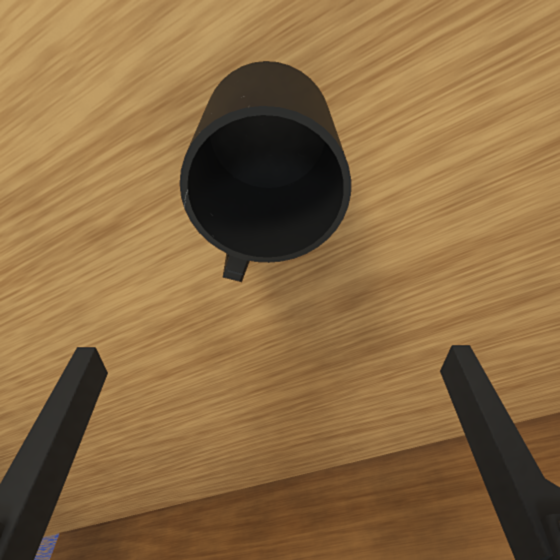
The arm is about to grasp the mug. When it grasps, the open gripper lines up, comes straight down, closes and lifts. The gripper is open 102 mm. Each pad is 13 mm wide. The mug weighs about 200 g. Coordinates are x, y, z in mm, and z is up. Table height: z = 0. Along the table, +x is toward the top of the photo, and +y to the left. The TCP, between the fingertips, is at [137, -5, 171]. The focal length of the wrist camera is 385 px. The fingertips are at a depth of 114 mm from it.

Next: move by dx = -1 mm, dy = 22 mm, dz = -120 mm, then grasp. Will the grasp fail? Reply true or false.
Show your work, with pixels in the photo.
Open fingertips: [137, 179] and [328, 179]
Their height above the table: 51 mm
Way in: a finger hits the mug at [334, 218].
Answer: true

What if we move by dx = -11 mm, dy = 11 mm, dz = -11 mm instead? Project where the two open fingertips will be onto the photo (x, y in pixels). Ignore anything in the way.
[88, 355] and [391, 353]

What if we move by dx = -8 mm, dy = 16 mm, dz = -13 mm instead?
[74, 345] and [379, 343]

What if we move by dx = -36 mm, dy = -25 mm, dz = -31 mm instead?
[212, 354] and [454, 353]

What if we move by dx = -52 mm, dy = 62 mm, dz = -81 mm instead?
[67, 300] and [255, 299]
